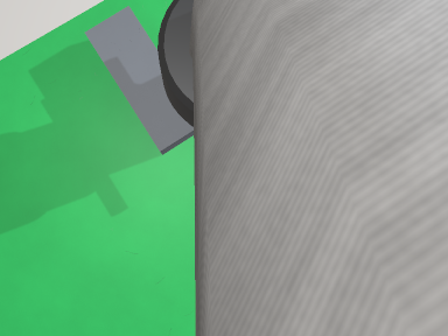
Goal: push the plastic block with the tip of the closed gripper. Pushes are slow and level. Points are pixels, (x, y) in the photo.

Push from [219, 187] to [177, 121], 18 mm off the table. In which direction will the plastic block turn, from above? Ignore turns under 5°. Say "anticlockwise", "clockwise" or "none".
none
